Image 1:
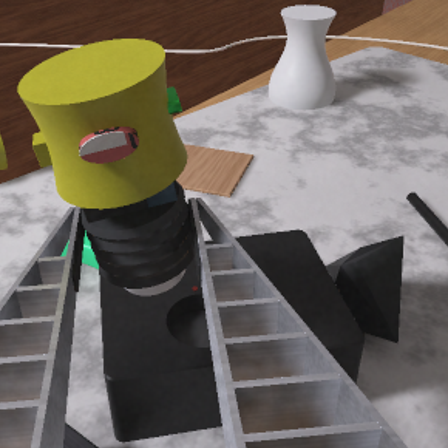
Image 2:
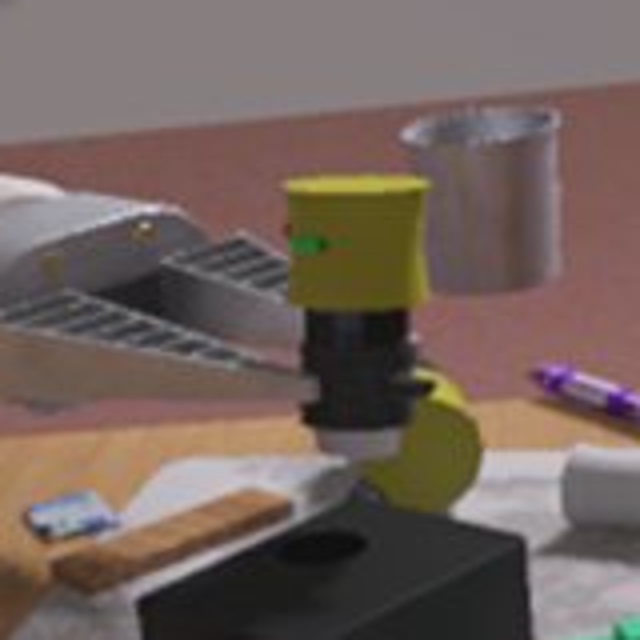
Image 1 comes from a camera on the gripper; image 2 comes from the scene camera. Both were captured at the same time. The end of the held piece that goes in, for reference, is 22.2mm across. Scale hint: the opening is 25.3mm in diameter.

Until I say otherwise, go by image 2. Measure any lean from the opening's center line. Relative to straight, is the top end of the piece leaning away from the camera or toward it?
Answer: It leans 7 degrees away from the camera.
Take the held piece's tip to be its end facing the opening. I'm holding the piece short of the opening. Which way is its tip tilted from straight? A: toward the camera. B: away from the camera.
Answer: A
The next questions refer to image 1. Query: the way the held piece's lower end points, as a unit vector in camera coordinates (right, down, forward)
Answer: [0.19, 0.80, 0.58]
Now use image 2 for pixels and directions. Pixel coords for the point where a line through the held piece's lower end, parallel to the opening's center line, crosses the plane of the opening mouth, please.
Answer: (365, 530)
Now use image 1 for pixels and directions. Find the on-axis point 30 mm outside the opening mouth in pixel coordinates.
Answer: (201, 250)
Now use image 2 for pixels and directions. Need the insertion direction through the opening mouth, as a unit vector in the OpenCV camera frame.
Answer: [0.13, 0.91, 0.39]
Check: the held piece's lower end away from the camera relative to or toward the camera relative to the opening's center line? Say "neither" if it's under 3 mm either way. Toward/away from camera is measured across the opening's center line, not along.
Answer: away
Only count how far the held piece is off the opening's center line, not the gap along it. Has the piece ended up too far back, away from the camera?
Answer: Yes
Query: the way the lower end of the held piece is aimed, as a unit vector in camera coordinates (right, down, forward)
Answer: [0.03, 0.96, 0.28]
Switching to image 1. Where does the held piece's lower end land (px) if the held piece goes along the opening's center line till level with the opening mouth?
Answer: (157, 322)
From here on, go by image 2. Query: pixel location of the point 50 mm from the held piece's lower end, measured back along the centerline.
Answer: (356, 261)
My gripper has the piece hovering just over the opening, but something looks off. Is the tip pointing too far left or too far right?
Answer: Too far left.
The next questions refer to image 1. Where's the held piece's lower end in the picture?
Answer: (153, 271)
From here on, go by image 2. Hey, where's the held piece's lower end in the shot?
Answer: (357, 451)
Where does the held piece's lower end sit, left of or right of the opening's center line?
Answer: right
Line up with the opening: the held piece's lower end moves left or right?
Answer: left
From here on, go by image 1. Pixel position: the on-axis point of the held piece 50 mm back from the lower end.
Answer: (112, 137)
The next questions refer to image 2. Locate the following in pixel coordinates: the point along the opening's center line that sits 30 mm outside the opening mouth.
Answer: (308, 441)
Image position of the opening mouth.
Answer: (321, 548)
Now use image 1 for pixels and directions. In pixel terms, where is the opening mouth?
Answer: (202, 319)
